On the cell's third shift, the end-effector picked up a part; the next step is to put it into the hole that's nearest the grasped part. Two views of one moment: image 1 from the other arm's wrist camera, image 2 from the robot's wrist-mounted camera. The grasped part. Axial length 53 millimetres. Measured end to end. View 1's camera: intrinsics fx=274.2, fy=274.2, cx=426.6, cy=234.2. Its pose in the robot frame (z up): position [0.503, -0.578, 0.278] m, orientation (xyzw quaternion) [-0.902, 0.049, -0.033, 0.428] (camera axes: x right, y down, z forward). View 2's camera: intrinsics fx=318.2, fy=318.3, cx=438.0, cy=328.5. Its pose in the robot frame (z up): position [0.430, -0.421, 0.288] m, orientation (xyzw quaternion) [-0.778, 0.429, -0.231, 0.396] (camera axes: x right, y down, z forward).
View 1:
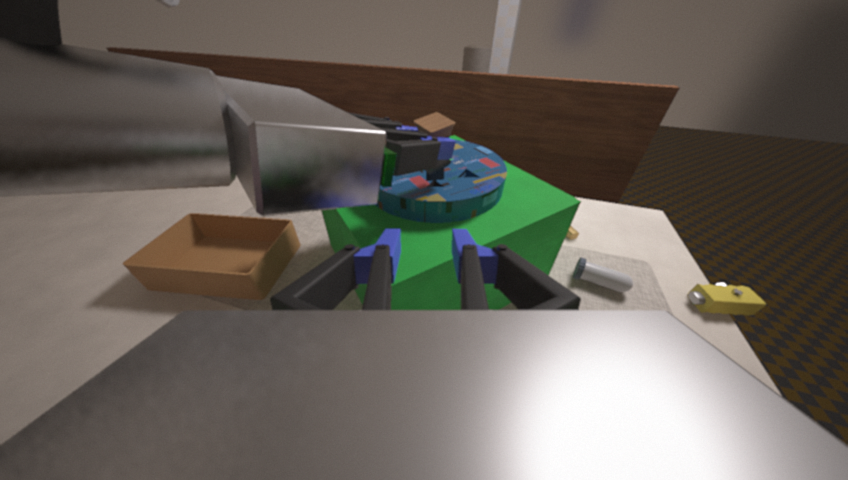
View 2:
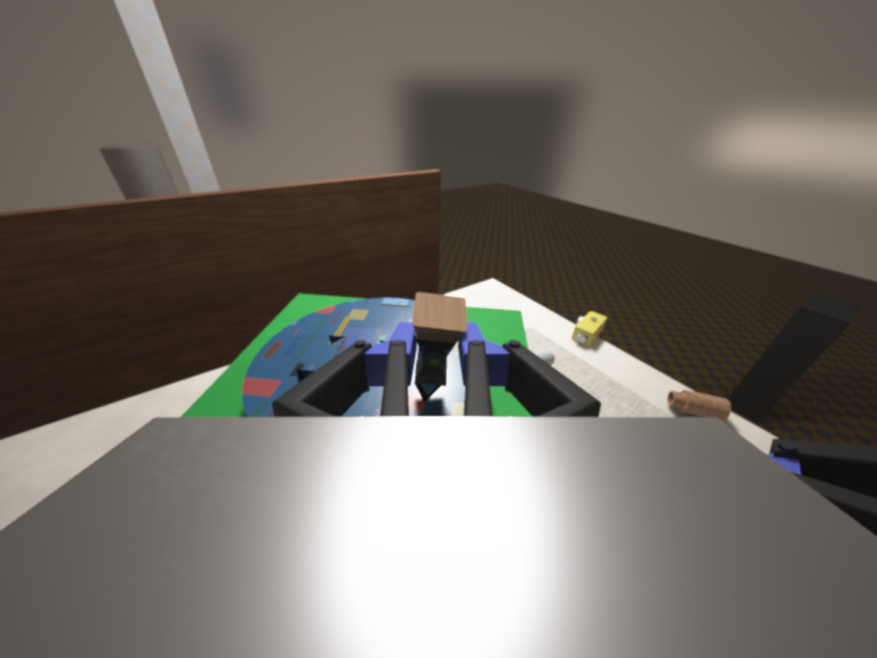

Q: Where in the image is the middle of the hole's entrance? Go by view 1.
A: (434,184)
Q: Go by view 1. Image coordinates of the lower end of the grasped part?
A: (434,177)
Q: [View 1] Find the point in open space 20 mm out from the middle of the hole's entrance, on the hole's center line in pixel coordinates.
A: (435,164)
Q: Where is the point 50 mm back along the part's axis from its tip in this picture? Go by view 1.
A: (434,125)
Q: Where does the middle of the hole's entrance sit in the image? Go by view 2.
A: (426,390)
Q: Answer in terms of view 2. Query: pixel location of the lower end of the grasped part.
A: (428,382)
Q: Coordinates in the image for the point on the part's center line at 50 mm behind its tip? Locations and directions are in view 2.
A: (439,315)
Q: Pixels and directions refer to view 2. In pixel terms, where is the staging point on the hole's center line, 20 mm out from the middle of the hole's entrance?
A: (426,364)
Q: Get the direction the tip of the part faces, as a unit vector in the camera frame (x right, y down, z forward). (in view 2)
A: [-0.12, 0.73, 0.68]
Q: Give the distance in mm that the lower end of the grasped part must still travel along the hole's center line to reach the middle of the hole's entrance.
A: 8.3 mm
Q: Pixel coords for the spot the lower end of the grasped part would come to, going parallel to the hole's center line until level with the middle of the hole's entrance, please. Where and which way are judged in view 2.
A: (428,392)
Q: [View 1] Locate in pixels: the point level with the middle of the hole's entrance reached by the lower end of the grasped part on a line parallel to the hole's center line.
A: (434,185)
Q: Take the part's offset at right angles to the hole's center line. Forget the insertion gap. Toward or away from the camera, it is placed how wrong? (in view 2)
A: Too much toward the camera
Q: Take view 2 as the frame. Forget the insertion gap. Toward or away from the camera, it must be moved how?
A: Away from the camera
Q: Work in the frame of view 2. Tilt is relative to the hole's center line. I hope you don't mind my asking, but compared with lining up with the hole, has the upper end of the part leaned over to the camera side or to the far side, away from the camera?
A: Camera side
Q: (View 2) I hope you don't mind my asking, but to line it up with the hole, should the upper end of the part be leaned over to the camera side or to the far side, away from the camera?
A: Far side
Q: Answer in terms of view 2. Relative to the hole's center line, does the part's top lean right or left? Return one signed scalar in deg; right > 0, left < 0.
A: 5.6
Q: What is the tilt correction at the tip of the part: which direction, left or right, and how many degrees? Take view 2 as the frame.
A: Right, 5.6°
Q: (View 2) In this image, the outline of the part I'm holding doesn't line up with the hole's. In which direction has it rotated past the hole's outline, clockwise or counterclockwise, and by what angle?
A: Counterclockwise, 4.8°.
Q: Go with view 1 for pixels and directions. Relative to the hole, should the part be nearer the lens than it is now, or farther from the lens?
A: Farther
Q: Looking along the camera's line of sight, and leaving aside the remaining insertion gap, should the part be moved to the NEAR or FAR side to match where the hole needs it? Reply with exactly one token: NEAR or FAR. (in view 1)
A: FAR
